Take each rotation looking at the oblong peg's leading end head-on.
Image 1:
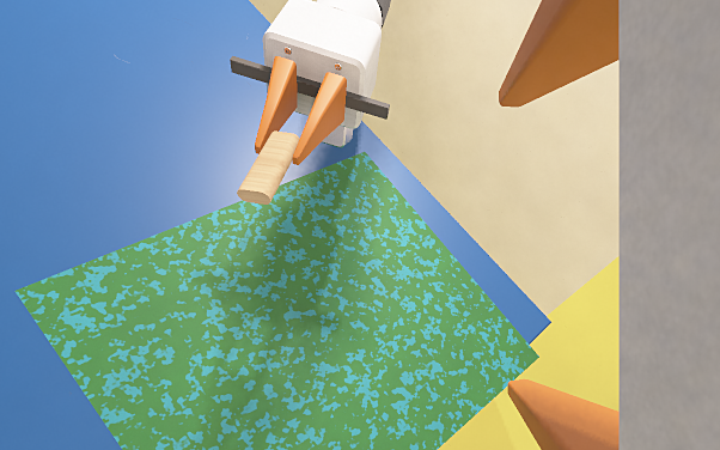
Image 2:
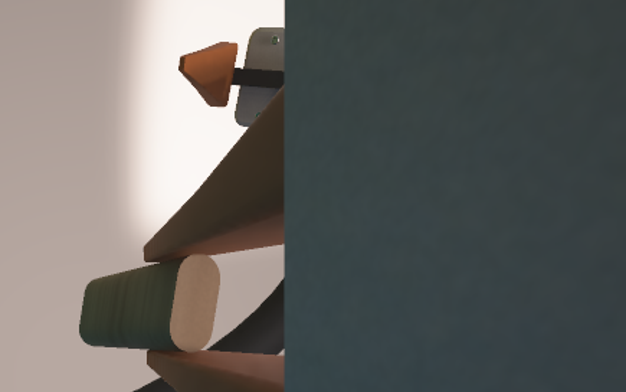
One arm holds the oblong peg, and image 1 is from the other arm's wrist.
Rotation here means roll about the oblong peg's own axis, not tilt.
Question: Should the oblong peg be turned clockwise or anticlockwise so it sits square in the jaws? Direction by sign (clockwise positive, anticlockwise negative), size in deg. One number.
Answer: 13
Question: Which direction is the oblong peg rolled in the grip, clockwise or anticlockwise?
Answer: Anticlockwise
